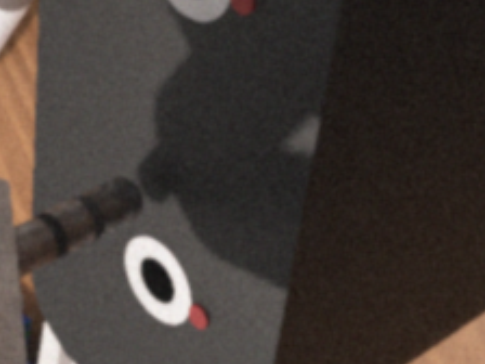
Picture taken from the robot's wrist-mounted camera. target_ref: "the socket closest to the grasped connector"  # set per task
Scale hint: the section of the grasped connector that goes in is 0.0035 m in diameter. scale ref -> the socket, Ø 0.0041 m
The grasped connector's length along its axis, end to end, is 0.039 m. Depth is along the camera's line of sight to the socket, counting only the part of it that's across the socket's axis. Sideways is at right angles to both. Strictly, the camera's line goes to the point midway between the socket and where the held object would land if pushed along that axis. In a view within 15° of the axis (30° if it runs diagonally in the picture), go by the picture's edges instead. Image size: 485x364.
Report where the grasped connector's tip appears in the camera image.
(132,195)

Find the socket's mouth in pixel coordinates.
(157,280)

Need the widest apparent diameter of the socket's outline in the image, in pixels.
53 px

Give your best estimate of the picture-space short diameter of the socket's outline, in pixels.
28 px

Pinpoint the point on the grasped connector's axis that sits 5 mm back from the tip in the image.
(81,220)

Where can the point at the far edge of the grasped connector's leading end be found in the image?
(124,199)

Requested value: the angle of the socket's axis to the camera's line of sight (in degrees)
57 degrees

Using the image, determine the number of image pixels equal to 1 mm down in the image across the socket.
12.9

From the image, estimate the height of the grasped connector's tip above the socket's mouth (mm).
1.4 mm

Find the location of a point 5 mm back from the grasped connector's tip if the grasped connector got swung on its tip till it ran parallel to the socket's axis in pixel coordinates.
(81,220)

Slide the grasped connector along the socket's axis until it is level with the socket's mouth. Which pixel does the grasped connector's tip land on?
(146,188)

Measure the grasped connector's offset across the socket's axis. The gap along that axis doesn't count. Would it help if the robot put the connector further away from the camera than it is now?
Yes

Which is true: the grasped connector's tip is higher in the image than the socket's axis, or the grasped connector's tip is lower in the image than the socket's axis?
Higher

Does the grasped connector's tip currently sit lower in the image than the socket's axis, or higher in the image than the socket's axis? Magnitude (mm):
Higher, 6.7 mm
